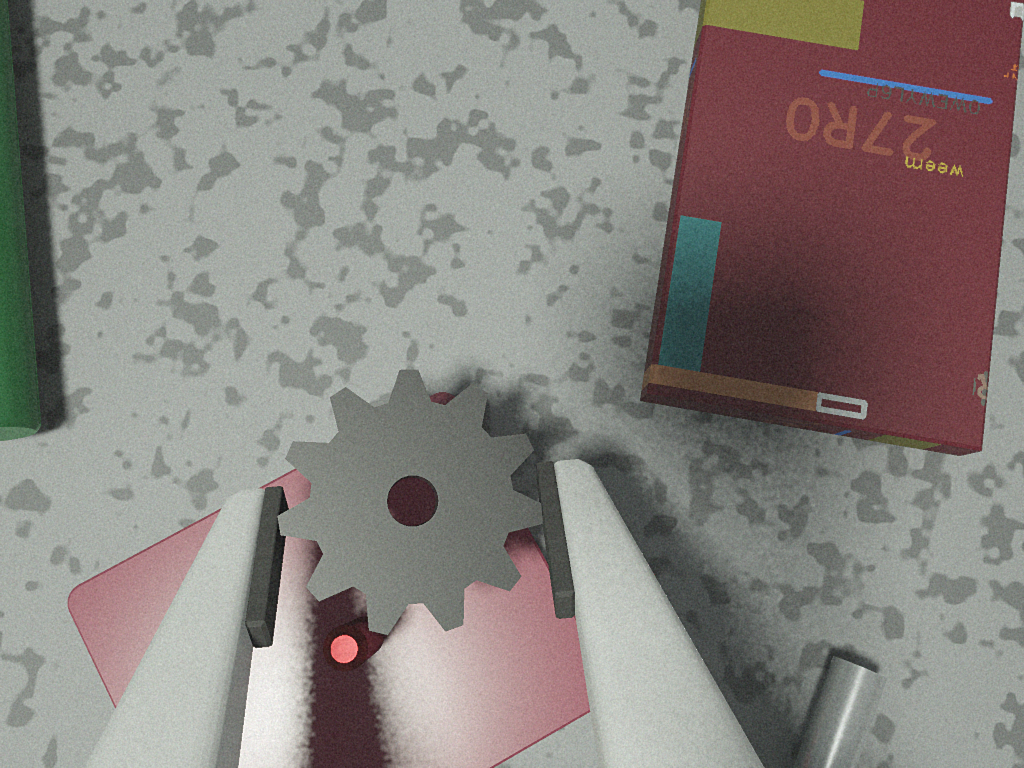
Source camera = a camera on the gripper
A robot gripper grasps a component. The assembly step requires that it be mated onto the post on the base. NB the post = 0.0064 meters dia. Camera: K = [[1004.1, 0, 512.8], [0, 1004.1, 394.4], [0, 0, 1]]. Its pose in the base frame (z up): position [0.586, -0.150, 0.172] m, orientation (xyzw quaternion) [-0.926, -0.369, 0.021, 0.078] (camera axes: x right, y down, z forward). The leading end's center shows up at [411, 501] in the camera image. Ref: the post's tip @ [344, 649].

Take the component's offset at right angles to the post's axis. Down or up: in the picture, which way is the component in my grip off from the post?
up

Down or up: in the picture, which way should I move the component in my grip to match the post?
down

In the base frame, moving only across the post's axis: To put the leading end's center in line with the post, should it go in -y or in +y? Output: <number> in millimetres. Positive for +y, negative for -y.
-21

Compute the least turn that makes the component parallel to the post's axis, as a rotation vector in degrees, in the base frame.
[2, -6, 0]

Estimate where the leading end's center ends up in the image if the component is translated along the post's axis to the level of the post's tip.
[413, 502]

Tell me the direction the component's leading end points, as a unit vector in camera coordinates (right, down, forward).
[-0.12, 0.11, 0.99]

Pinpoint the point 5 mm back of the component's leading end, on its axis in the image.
[412, 501]

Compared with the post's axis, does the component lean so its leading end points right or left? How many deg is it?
Left, 6°

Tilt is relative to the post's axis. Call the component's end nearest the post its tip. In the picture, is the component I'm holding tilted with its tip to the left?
Yes

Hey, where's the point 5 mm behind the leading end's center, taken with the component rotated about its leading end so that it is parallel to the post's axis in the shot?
[408, 499]

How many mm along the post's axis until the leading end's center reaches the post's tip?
Can't tell exactly when looking along the axis: probably 0 to 10 mm. A side view would settle it.
